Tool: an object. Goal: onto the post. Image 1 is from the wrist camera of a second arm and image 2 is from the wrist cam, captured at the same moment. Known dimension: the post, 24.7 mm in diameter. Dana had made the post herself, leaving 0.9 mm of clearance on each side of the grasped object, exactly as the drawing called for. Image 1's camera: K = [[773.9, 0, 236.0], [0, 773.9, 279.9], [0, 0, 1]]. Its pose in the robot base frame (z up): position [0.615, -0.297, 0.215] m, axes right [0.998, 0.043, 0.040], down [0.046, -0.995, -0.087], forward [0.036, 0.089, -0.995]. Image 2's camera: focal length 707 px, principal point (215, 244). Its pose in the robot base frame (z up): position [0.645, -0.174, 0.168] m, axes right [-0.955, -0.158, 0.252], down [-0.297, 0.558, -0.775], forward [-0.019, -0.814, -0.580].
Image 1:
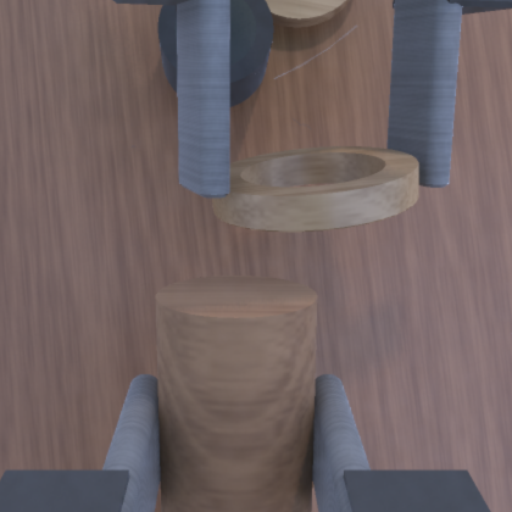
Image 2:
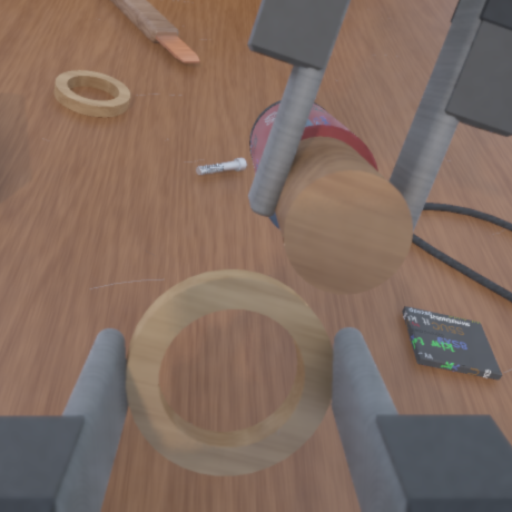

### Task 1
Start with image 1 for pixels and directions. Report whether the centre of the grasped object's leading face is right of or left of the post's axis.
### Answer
Right
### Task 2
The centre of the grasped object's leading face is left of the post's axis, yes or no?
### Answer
No
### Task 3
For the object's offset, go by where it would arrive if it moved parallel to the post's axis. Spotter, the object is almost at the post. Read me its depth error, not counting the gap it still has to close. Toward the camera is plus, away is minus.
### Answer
-29.8 mm
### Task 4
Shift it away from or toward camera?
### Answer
Toward
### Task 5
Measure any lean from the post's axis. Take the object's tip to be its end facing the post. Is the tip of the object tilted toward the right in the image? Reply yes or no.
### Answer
yes
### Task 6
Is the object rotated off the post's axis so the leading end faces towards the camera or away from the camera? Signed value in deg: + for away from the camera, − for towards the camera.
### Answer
7
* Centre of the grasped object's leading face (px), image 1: (314, 201)
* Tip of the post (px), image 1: (236, 294)
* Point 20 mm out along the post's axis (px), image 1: (236, 162)
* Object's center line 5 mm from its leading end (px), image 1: (312, 174)
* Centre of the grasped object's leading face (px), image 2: (227, 366)
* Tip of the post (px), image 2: (348, 234)
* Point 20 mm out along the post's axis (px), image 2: (367, 267)
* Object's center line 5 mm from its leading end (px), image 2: (231, 377)
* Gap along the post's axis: 10.1 mm
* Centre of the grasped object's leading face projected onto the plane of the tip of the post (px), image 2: (227, 343)
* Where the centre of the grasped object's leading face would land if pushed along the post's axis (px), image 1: (313, 254)
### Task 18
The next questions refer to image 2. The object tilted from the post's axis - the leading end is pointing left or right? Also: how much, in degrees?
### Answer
8° left
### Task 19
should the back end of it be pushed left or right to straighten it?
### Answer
left
